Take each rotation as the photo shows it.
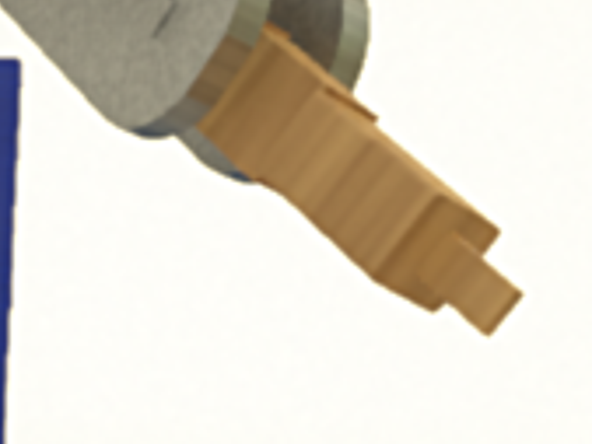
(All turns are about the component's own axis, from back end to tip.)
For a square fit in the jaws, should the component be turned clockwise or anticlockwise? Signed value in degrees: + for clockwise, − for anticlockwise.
-5
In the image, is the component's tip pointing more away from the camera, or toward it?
toward
